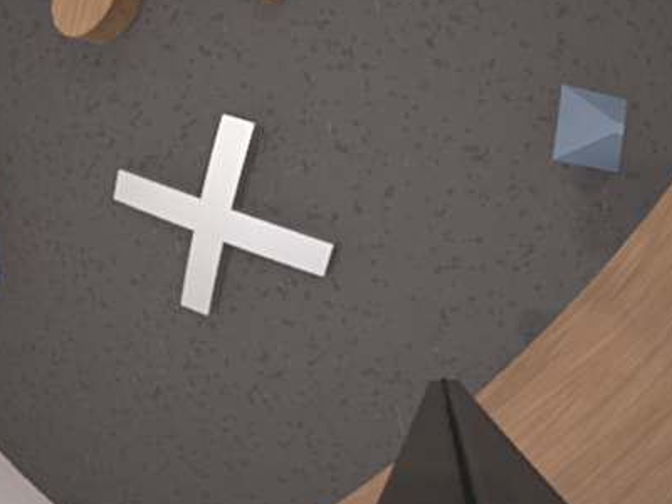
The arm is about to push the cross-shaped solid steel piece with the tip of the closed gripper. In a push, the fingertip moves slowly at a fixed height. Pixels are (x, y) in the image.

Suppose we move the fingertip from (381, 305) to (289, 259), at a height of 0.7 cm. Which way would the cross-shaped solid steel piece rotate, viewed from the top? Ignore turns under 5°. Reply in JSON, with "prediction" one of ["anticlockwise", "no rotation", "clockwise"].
{"prediction": "no rotation"}
